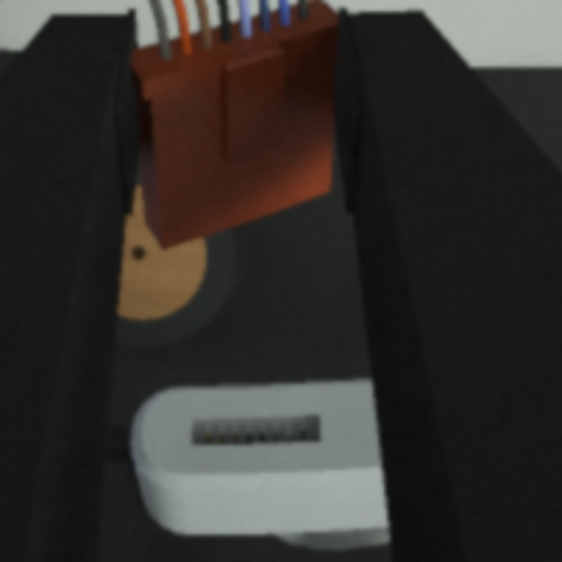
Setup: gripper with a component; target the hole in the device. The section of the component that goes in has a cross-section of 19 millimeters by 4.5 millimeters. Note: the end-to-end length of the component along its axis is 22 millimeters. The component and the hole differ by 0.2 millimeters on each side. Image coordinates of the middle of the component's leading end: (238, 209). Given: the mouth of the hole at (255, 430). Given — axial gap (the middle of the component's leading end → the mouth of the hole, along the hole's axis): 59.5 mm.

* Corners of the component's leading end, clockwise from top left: (144, 224), (308, 168), (329, 193), (162, 252)
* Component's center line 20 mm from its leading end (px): (236, 54)
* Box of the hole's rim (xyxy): [188, 414, 322, 445]
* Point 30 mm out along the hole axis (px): (249, 319)
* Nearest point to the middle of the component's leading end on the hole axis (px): (242, 162)
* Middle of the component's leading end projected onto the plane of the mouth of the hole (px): (253, 469)
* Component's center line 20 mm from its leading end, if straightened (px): (231, 64)

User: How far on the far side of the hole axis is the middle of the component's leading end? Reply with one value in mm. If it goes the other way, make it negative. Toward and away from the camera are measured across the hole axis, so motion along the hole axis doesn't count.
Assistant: -6.8

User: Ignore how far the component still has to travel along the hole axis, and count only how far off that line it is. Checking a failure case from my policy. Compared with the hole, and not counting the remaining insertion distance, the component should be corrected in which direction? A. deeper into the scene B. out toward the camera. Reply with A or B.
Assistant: A

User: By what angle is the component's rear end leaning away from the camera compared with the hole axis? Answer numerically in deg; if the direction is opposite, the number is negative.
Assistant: 4

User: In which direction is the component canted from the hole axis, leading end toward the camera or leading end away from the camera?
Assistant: Toward

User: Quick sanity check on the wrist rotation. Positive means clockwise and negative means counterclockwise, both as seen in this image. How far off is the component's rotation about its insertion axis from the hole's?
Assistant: -27°

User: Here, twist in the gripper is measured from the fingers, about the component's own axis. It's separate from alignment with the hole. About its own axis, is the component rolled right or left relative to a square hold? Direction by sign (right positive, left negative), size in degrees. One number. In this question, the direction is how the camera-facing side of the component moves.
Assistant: 27

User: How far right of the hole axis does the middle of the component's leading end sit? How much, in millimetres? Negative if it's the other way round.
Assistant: -0.6

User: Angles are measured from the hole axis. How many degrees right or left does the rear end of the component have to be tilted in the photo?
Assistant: 2° left.

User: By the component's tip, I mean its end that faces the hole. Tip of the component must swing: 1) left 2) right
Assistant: 2
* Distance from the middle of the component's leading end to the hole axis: 6.8 mm
